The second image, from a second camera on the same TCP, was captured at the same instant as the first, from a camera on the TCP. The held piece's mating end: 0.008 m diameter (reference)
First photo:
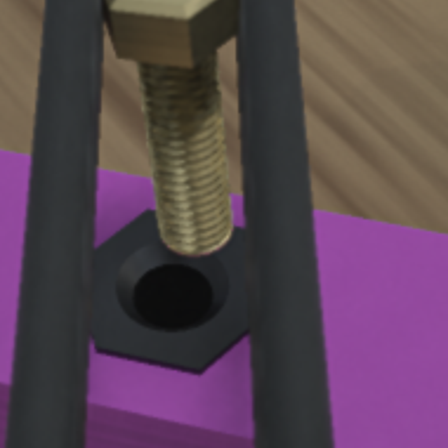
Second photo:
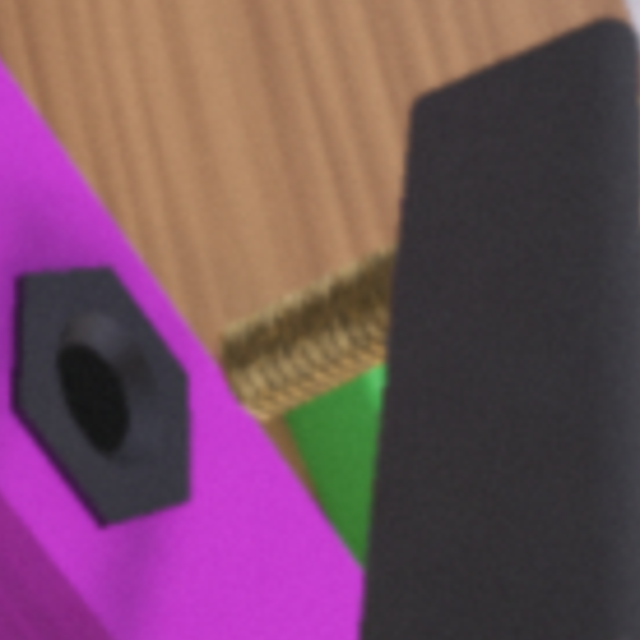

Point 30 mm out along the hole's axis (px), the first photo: [164, 91]
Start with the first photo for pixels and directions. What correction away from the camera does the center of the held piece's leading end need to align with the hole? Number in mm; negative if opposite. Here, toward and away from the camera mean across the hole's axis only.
1.3
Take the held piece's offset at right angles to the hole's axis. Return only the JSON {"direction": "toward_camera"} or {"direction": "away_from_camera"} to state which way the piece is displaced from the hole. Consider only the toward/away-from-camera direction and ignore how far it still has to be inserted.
{"direction": "toward_camera"}
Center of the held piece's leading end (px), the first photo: [196, 228]
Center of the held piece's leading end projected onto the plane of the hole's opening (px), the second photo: [131, 422]
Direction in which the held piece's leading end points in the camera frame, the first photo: [0.08, 0.79, 0.61]
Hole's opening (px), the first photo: [172, 285]
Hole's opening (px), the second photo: [111, 389]
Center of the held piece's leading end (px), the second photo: [247, 373]
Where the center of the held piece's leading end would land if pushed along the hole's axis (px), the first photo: [197, 293]
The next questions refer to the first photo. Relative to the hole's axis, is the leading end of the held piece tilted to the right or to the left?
Right
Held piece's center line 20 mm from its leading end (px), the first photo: [180, 92]
